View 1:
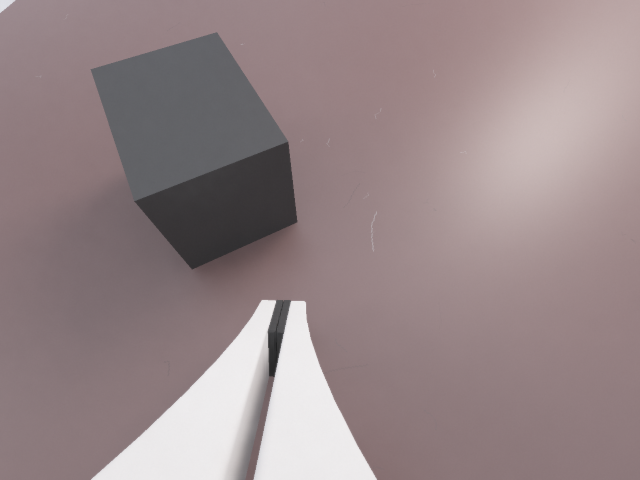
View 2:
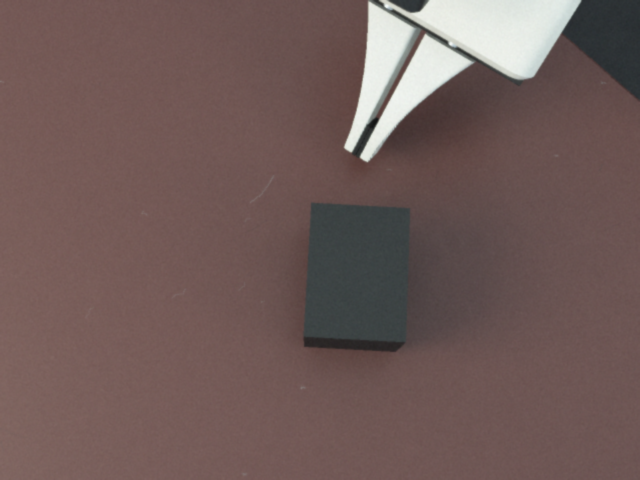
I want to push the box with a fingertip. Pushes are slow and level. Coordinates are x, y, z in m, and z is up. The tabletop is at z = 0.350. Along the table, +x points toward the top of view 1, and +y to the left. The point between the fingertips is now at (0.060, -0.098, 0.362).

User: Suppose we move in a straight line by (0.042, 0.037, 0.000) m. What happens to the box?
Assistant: It slides, and turns clockwise by about 20° (seen from above).

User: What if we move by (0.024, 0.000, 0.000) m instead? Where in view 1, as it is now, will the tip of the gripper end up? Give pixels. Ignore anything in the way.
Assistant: (287, 255)

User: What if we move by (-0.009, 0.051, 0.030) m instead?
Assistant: (61, 326)
